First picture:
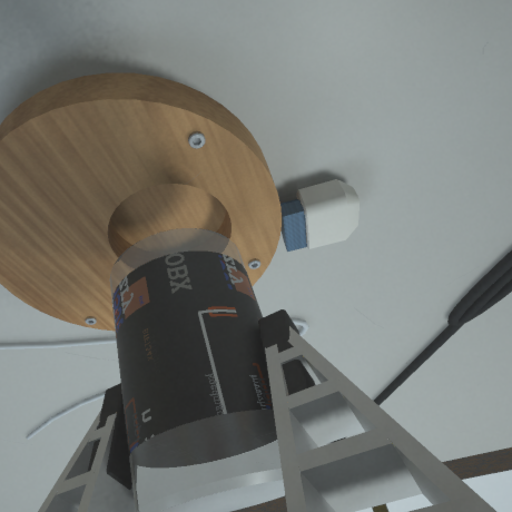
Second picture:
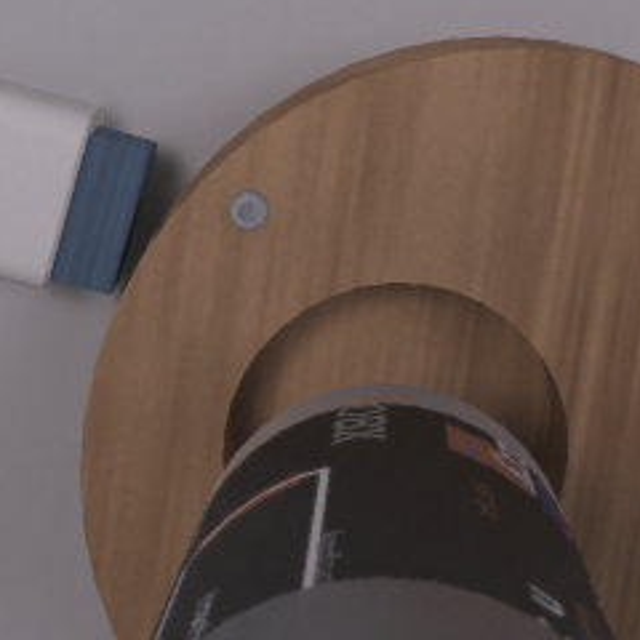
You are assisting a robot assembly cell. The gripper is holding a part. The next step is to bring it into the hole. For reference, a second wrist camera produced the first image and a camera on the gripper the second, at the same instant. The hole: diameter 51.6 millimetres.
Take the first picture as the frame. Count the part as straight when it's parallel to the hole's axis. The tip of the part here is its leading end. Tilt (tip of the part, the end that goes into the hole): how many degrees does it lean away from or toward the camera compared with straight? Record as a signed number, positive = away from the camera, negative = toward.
-5°
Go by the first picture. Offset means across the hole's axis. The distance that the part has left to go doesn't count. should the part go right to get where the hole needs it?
no
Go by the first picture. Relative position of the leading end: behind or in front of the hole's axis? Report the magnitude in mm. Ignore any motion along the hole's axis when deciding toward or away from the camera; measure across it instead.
in front, 5 mm
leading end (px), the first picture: (175, 271)
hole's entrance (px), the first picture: (170, 235)
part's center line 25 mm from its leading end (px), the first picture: (189, 329)
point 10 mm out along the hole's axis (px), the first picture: (171, 252)
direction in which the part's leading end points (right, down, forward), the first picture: [-0.20, -0.80, 0.56]
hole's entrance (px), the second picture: (397, 452)
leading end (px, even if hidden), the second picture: (382, 569)
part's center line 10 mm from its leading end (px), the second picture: (382, 603)
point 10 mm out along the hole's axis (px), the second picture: (401, 483)
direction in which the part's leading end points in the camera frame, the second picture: [0.00, 0.04, 1.00]
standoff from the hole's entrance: 25 mm
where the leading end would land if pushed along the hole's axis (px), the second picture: (373, 480)
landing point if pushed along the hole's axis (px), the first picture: (171, 225)
